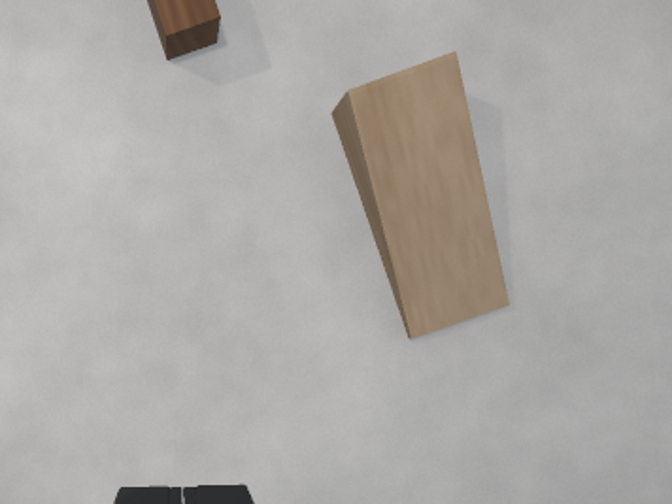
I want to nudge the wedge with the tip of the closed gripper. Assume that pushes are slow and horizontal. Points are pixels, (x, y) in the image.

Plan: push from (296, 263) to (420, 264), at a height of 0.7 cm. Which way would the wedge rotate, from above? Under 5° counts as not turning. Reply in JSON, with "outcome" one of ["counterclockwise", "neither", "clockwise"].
{"outcome": "counterclockwise"}
